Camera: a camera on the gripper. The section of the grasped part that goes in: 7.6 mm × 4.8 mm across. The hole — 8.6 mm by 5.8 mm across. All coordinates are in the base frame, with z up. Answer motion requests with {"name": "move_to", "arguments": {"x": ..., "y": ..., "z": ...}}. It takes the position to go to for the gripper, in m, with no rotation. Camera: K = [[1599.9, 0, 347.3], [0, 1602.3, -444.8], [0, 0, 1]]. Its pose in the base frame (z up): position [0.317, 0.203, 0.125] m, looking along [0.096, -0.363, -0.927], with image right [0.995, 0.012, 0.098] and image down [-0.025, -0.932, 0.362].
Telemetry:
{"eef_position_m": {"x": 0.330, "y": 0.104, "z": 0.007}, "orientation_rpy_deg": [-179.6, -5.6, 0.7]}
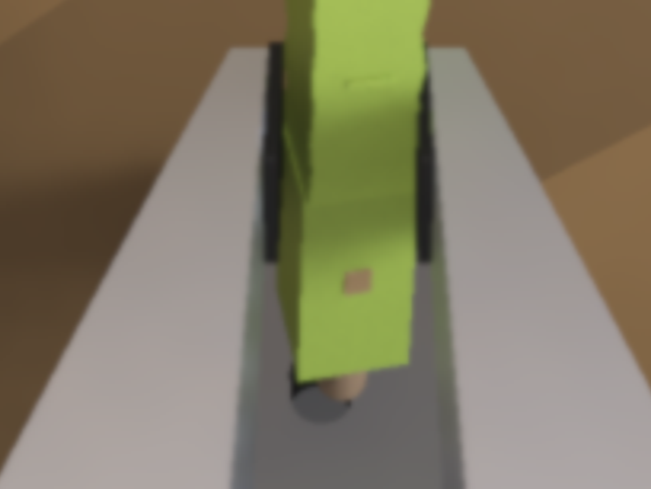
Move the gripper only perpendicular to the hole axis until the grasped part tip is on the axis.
{"name": "move_to", "arguments": {"x": 0.328, "y": 0.104, "z": 0.006}}
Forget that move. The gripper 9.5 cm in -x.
{"name": "move_to", "arguments": {"x": 0.235, "y": 0.104, "z": 0.007}}
